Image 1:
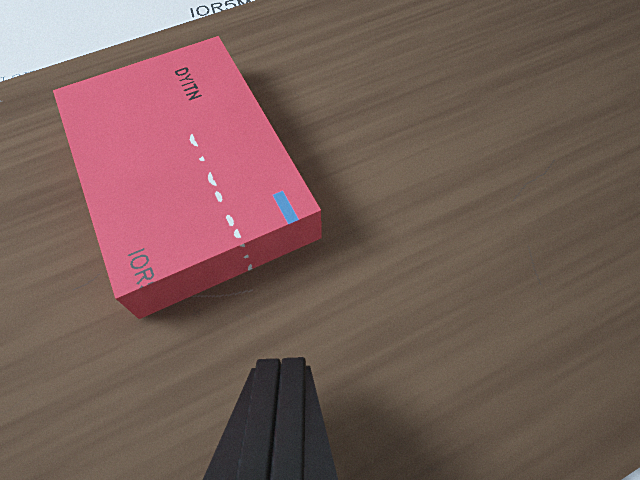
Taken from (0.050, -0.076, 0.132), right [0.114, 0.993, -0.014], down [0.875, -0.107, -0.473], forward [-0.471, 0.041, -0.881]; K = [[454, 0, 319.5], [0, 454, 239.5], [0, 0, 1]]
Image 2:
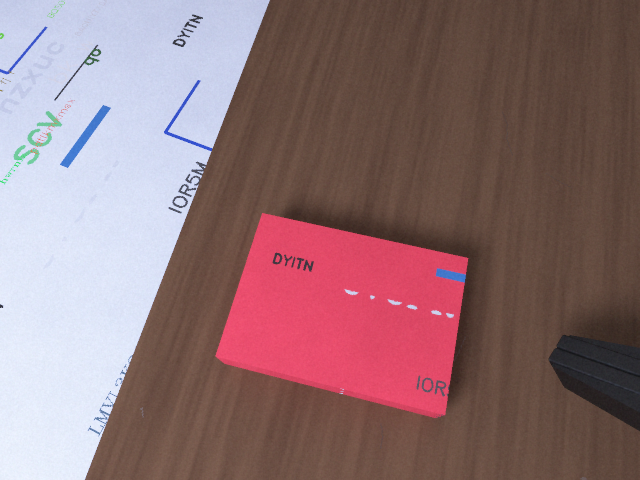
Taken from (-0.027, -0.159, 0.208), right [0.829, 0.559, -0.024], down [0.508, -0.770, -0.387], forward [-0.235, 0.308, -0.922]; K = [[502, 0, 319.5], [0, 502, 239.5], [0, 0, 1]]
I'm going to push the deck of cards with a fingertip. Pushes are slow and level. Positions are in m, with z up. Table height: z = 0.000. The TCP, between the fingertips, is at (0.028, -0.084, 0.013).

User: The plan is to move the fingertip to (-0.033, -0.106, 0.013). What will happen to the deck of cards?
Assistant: It slides along with almost no turn.

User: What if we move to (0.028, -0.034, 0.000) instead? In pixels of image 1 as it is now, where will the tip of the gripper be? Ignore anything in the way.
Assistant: (464, 375)

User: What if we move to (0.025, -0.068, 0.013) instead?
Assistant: (345, 368)

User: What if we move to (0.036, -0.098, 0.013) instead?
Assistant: (228, 430)
